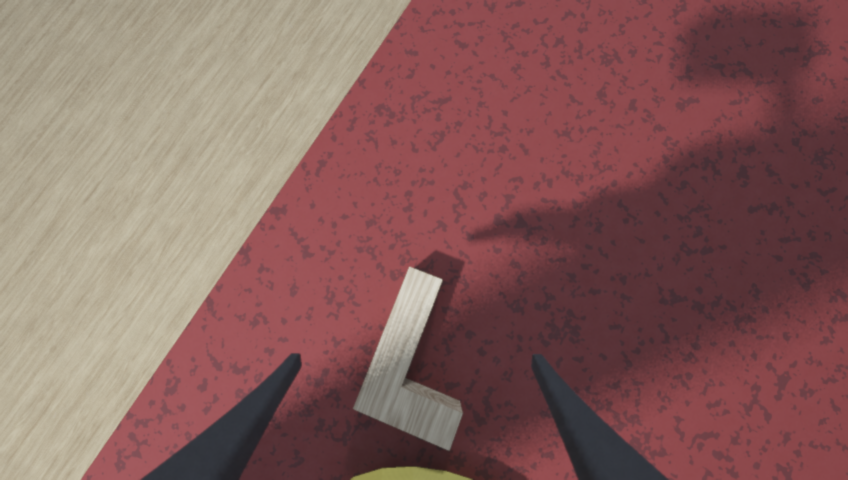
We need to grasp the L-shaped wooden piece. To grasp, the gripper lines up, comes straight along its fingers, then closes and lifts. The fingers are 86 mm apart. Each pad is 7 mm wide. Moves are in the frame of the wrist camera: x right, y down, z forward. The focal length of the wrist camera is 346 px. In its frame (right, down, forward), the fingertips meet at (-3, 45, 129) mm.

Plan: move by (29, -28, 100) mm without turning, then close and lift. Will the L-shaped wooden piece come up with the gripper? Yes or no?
No
